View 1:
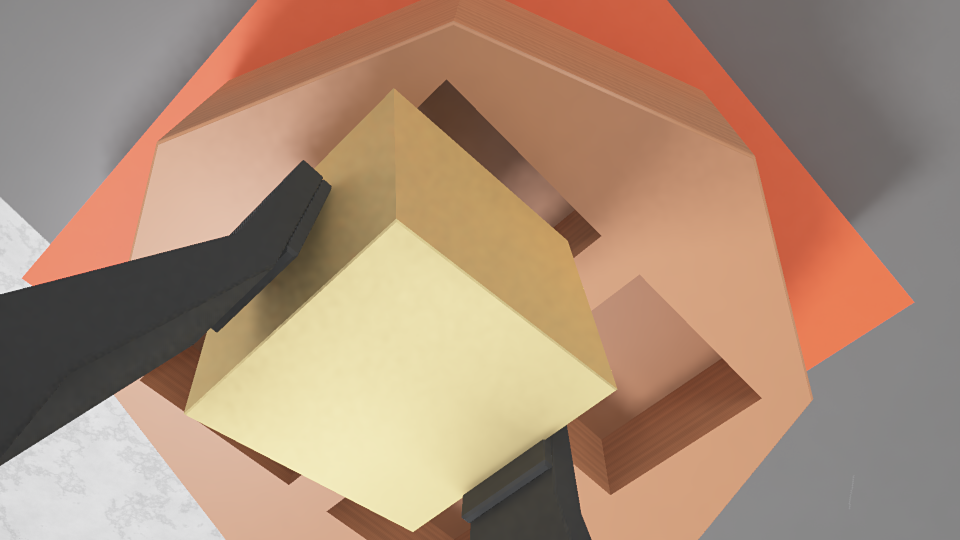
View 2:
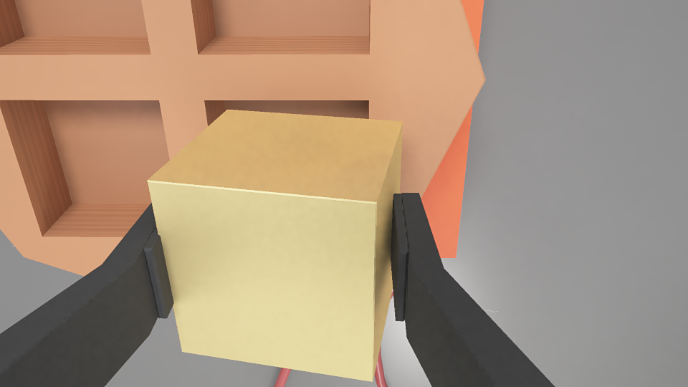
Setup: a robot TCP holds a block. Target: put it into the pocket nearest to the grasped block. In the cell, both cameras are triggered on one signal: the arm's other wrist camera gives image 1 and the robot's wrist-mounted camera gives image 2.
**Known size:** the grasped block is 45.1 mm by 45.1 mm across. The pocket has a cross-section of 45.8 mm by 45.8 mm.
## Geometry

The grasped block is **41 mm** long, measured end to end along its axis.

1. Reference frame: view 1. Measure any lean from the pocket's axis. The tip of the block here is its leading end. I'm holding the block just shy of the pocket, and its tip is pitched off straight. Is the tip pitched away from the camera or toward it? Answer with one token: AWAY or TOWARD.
TOWARD
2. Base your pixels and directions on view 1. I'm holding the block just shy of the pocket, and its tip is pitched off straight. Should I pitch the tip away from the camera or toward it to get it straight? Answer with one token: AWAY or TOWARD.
AWAY
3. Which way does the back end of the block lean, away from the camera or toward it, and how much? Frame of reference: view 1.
Away from the camera, 6 degrees.
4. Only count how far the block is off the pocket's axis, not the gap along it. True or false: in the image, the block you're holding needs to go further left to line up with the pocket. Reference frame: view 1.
False
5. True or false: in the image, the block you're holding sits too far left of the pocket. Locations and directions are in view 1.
True
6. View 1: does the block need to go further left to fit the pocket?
no
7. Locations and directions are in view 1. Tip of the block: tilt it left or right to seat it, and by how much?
Right by 9°
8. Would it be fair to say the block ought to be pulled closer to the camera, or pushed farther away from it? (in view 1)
pushed
